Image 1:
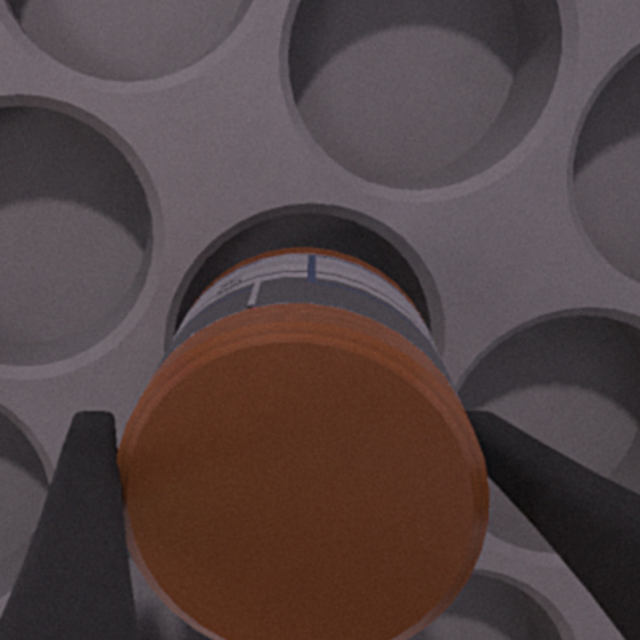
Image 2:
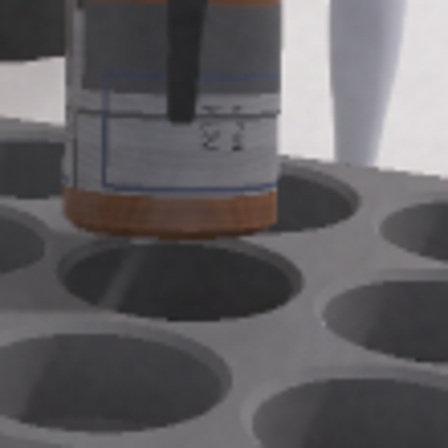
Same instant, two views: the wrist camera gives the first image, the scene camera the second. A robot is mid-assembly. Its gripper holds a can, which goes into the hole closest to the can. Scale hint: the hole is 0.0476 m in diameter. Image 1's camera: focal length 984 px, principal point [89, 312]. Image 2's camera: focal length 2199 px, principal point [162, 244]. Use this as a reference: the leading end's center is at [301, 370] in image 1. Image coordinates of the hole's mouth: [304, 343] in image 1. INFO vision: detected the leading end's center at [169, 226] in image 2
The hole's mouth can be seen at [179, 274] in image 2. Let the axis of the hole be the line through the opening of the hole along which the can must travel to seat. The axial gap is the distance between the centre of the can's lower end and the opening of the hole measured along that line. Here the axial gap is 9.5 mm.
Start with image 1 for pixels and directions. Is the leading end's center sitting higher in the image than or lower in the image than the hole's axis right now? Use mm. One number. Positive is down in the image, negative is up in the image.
2

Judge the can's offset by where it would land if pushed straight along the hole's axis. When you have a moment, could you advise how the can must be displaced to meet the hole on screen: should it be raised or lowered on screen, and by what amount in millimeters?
Raised, 2 mm

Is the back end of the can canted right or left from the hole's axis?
left

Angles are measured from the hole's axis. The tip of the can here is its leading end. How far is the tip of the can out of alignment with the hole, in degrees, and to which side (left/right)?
13 degrees, right

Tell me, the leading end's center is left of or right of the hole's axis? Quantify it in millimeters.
left, 3 mm

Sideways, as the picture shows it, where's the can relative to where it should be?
Too far left
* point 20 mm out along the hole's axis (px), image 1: [330, 374]
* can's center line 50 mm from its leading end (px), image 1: [295, 480]
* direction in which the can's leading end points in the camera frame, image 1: [0.22, -0.22, 0.95]
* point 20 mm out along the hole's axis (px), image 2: [184, 183]
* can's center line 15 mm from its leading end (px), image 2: [171, 154]
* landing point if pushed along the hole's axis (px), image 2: [167, 269]
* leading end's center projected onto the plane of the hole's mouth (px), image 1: [290, 356]

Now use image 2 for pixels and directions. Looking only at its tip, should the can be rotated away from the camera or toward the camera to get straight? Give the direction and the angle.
Away from the camera, 13°

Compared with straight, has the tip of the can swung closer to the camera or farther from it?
closer
